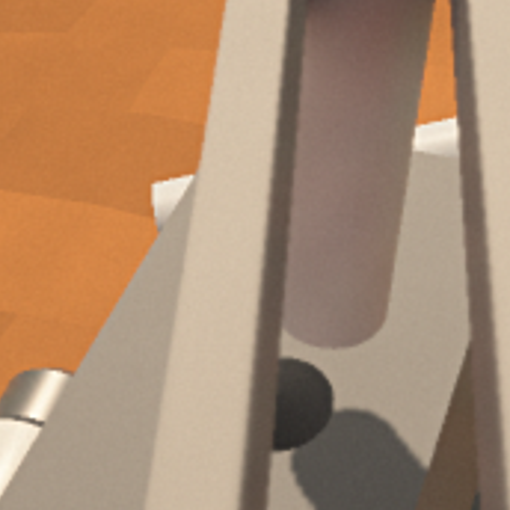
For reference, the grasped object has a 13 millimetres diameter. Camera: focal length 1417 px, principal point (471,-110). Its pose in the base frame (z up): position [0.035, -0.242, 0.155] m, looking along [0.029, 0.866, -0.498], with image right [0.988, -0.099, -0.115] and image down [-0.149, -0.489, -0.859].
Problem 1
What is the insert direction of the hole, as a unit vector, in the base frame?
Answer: [-0.15, 0.06, -0.99]
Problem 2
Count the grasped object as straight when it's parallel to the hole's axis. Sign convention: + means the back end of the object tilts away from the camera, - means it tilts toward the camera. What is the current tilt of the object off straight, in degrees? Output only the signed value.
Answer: +2
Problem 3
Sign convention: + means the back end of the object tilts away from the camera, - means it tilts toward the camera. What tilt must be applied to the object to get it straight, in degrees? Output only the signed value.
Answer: -2
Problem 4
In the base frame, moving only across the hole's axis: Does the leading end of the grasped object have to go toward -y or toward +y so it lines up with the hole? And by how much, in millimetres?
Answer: +y, 1.2 mm
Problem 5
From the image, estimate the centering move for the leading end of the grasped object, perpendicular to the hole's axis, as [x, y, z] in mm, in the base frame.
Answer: [-6.5, 1.2, 1.1]
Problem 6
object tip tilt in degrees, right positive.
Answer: -6
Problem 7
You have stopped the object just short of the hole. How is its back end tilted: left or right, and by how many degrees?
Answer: Right, 6°
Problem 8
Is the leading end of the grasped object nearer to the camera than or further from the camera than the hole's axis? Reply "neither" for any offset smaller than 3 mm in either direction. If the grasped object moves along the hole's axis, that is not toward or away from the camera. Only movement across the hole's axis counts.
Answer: neither
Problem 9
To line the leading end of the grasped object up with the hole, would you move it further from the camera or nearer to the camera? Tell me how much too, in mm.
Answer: Further, 1.4 mm
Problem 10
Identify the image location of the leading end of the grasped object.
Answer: (330,304)
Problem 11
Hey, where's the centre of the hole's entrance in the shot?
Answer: (277,403)
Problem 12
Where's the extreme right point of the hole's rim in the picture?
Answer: (334,398)
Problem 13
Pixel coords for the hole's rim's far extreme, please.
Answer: (276,357)
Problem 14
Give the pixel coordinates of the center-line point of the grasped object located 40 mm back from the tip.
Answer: (367,15)
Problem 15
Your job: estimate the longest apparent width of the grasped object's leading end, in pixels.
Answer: 114 px
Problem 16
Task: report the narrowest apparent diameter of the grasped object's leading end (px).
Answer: 85 px
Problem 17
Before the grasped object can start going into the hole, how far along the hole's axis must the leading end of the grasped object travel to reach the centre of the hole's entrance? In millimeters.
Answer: 18.2 mm
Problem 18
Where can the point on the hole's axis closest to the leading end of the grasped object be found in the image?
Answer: (272,299)
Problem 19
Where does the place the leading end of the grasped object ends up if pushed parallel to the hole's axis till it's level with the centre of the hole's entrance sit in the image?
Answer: (332,408)
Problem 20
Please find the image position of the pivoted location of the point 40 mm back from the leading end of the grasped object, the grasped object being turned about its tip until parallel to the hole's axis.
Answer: (326,26)
